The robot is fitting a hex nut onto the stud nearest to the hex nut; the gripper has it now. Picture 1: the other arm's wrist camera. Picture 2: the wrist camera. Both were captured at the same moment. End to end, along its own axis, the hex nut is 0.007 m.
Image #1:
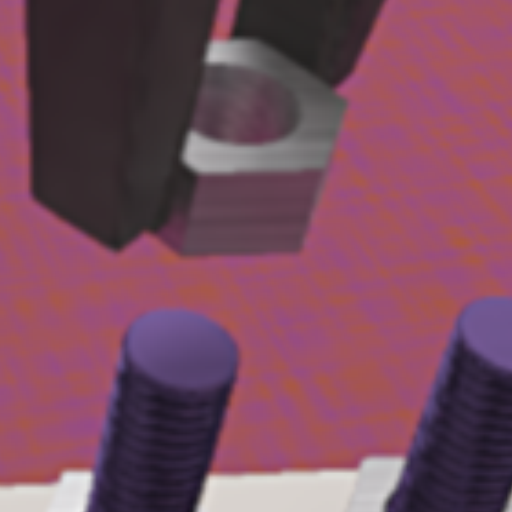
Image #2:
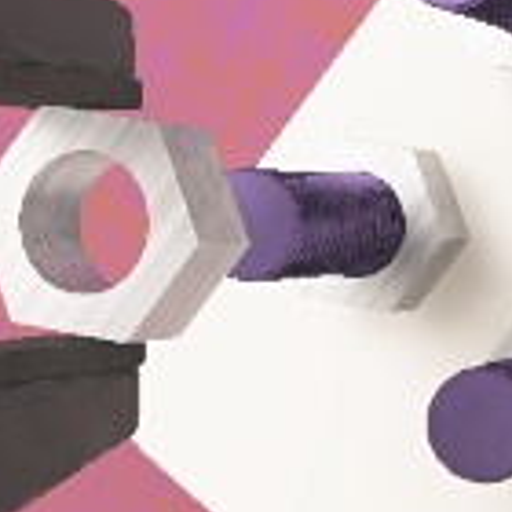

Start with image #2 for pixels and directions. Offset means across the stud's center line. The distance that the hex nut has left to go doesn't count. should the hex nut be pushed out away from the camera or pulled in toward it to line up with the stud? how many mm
pulled in toward the camera, 1 mm

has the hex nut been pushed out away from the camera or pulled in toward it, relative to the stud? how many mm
pushed out away from the camera, 1 mm

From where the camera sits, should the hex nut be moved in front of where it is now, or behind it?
in front
